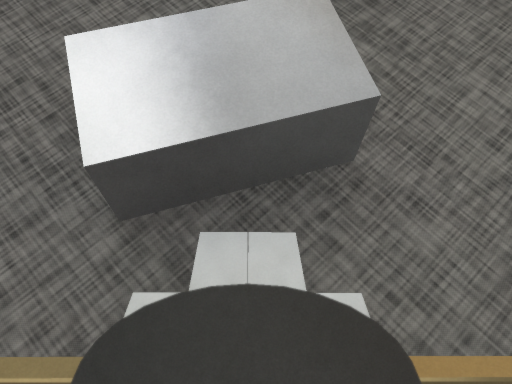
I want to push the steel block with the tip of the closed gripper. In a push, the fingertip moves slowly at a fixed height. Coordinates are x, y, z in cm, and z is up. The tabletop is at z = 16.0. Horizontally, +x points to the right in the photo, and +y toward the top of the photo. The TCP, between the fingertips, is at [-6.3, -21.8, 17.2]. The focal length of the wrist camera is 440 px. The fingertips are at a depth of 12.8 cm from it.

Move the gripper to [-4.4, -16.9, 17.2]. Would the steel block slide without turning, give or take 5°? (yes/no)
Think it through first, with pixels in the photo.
The push goes from [247, 250] to [303, 112].
In the photo, it goes mostly up.
The center of mass is at [221, 103]. Projected to the push's height, it's at [222, 114].
The push's line passes right of the center of mass.
Pushing up, right of the center of mass, turns it counterclockwise.
Answer: no
